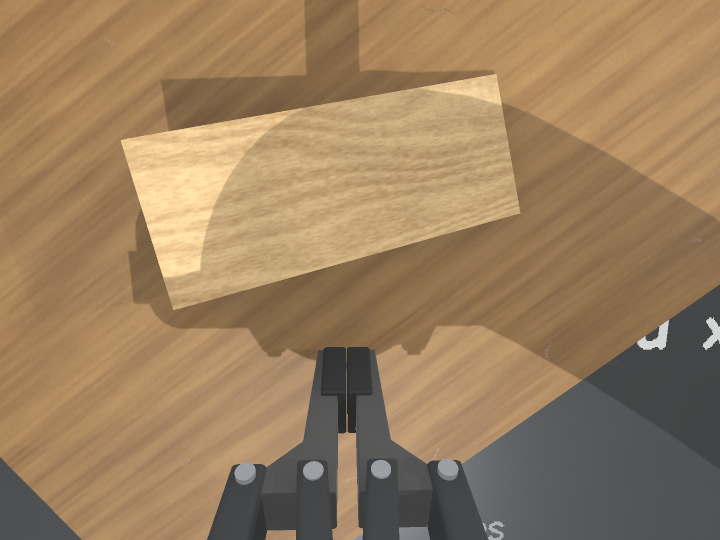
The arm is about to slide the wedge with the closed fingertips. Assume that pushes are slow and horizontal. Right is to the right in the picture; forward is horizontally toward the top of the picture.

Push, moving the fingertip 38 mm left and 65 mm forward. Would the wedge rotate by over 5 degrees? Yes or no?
Yes

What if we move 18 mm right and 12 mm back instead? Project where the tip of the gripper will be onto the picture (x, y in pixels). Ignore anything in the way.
[402, 402]

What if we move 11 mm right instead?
[381, 366]

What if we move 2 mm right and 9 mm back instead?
[353, 393]
